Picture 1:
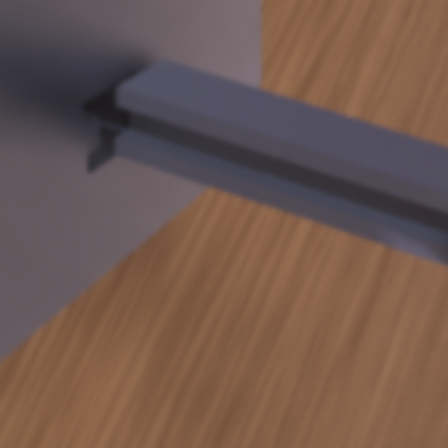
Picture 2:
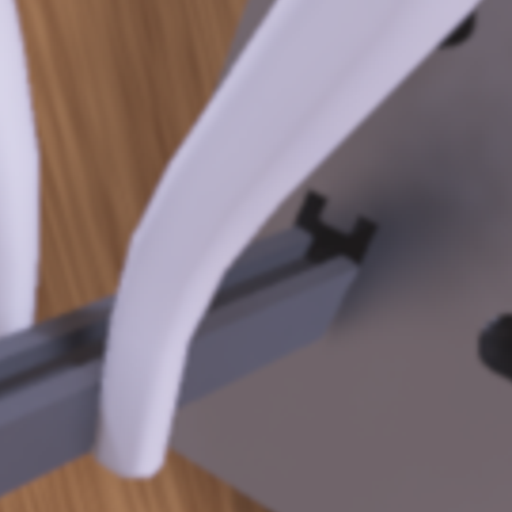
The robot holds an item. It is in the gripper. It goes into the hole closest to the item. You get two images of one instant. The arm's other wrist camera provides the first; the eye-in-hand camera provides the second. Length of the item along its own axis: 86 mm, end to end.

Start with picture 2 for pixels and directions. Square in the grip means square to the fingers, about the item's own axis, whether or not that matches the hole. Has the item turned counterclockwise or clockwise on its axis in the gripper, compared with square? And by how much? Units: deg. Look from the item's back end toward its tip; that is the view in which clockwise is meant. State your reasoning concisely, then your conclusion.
Across its tip, its midline runs from [278, 262] to [340, 303]
Square in the fingers, that would run from [277, 264] to [341, 301]
So it's rolled about 3° clockwise
Answer: Clockwise, 3°
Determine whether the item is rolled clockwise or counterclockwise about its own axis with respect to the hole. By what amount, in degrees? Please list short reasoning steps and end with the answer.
Across its tip, its midline runs from [278, 262] to [340, 303]
Matched to the hole, that would run from [277, 264] to [341, 301]
So it's rolled about 3° clockwise
Answer: Clockwise, 3°
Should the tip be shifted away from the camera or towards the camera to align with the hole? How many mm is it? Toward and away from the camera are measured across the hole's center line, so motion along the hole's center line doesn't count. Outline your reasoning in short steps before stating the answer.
Picture 2: tip at [309, 282], hole at [325, 246]
Picture 1: tip at [140, 106], hole at [112, 122]
Let g be the gap along the axis, d the offset away from picture 2's camera, and s the offset downward in picture 2
s ≈ 3.1 mm
In picture 2 it looks 3.0 mm out along the axis: 0.42 g + 0.91 d - 0.02 s = 3.0
In picture 1 it looks 2.4 mm out along the axis: 0.83 g + 0.56 d + 0.05 s = 2.4
Solving: g = 0.6 mm, d = 3.1 mm
Answer: Towards, 3.1 mm
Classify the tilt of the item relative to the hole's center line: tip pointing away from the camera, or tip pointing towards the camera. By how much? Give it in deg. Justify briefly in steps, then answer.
If it were straight, the item would be seen about 26° from end-on
It's seen about 30° from end-on
Its back end leans 30 - 26 = 4° away from the camera, so its tip points towards the camera
Answer: Towards, 4°
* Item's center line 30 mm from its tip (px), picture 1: [355, 175]
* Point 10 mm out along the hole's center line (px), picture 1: [182, 143]
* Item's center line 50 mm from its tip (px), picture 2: [69, 387]
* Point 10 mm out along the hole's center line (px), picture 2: [290, 261]
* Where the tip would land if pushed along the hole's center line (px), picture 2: [311, 281]
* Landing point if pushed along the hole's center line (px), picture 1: [135, 105]
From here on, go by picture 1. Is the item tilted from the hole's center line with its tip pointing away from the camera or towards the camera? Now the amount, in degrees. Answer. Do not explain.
Towards, 4°
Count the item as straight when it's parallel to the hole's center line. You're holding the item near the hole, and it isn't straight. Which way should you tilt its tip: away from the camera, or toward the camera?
away
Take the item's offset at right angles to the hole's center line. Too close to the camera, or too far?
Too far.
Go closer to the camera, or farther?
Closer.
